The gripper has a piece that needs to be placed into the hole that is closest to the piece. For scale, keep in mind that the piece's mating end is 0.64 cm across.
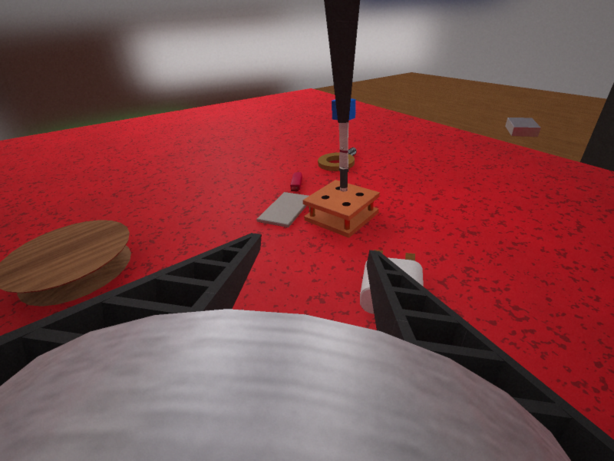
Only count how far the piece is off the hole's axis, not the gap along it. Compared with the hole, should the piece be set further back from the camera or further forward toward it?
Further forward

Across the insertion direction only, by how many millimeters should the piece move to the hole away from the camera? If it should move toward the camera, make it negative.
-2.6 mm

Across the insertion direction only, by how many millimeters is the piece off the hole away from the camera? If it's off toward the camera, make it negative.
+2.6 mm

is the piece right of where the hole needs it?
no

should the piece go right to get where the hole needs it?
yes

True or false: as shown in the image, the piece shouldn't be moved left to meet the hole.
True
